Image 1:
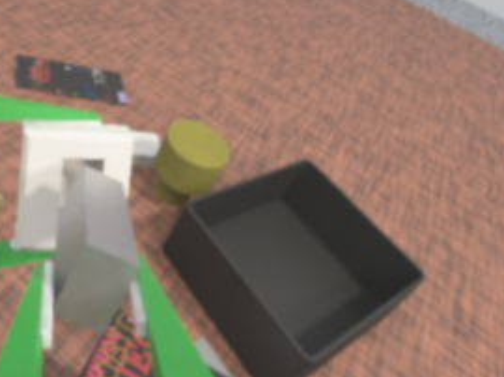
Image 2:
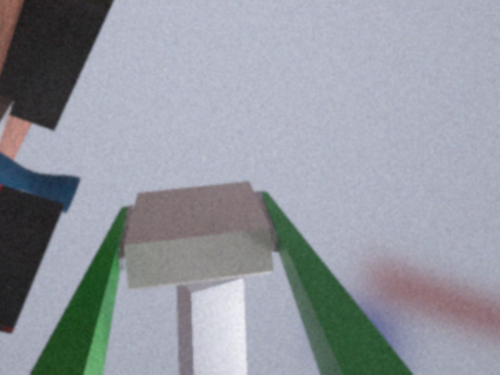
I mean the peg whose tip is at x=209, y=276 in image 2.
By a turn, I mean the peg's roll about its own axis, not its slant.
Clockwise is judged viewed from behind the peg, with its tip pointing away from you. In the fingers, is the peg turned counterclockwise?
No

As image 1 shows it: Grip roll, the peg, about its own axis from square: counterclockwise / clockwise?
Clockwise
